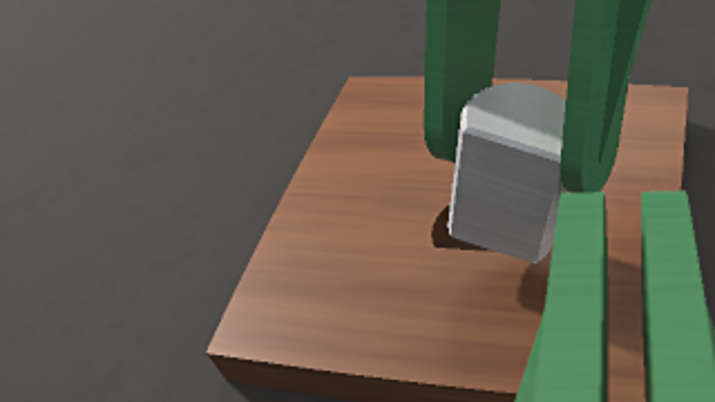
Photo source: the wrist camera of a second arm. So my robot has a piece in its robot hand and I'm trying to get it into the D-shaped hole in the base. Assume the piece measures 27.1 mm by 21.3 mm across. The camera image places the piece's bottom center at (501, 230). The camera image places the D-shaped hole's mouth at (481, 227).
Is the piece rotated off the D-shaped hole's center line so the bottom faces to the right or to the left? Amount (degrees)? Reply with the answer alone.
14° left

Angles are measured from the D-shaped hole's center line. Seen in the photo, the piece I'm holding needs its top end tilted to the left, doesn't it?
Yes

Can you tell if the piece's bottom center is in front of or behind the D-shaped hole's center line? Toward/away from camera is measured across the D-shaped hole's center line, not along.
In front

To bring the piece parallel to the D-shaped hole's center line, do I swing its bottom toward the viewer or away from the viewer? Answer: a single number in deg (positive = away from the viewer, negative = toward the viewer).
-7

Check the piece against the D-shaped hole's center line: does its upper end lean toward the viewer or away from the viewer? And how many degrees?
7° toward

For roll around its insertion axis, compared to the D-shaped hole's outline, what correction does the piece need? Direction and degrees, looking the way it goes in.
Counterclockwise 5°

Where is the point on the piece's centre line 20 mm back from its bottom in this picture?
(511, 177)

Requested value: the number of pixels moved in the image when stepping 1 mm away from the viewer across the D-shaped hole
2.6

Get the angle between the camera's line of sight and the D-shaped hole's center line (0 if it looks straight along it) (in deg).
44

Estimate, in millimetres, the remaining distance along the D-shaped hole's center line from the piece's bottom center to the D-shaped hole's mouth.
11.9 mm

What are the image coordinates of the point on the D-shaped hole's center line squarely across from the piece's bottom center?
(475, 197)

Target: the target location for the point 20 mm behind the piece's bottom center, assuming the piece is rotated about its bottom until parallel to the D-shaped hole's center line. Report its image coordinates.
(490, 172)

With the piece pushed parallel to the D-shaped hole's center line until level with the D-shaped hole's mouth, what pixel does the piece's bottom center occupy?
(507, 260)

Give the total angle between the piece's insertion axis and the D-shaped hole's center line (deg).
15
